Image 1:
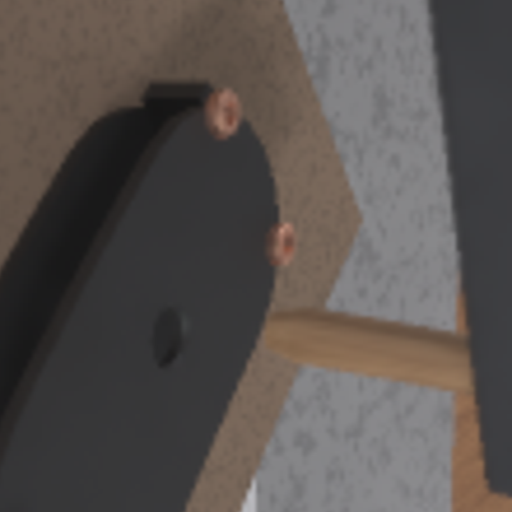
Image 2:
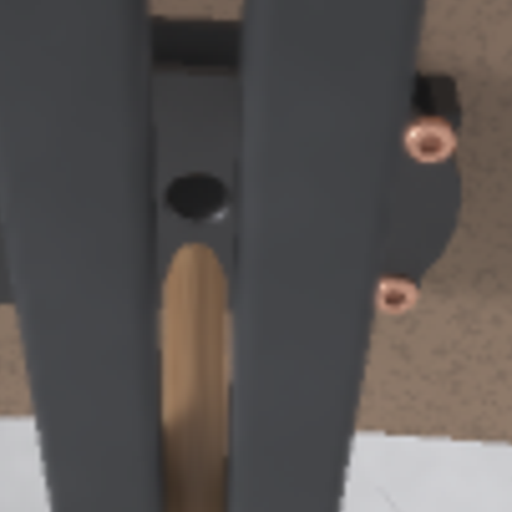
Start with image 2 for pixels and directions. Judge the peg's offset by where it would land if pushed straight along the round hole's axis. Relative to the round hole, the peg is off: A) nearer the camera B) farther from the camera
A
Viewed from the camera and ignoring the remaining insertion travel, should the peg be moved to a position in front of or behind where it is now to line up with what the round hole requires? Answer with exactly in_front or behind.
behind
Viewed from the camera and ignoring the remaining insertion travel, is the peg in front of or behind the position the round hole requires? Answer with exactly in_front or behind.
in_front
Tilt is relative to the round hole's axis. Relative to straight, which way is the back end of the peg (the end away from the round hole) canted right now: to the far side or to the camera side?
Far side
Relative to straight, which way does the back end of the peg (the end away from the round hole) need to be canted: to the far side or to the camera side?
Camera side
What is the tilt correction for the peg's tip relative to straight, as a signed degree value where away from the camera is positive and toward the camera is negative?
+8°
